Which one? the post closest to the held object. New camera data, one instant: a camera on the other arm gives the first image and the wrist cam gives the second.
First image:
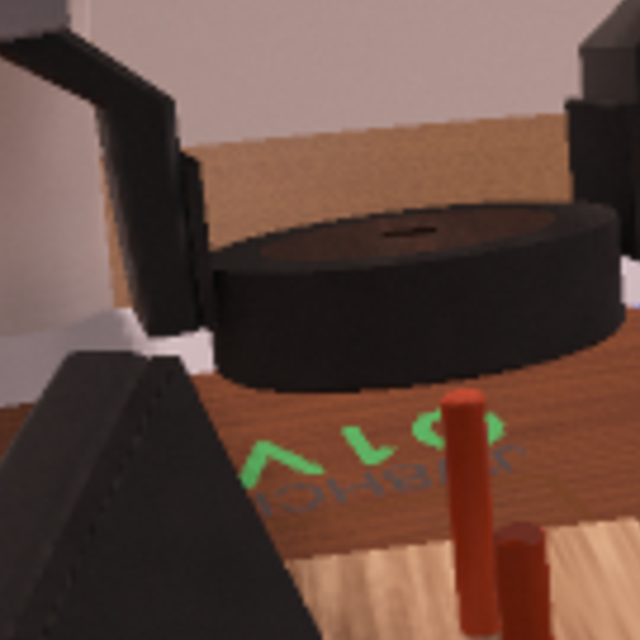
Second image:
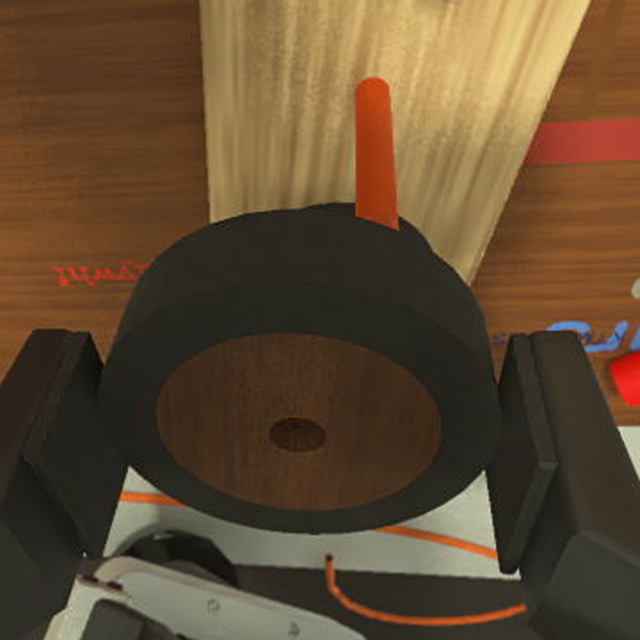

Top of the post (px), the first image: (519, 531)
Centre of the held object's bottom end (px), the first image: (420, 343)
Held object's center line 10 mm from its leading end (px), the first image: (411, 263)
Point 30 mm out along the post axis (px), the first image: (506, 308)
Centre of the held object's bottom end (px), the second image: (304, 359)
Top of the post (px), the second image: (377, 233)
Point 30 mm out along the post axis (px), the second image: (382, 381)
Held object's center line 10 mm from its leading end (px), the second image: (299, 413)
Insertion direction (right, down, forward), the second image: [0.04, -0.82, 0.58]
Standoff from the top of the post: 26.9 mm
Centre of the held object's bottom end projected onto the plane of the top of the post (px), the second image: (310, 230)
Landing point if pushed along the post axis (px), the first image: (435, 543)
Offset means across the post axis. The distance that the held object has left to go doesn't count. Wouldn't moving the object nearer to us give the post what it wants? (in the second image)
No
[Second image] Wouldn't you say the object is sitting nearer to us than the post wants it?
Yes
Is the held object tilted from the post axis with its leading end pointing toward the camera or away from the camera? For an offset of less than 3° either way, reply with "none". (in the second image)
Away
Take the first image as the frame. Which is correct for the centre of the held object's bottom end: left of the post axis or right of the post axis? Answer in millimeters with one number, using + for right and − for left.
-10.9
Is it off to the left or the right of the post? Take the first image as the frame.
left
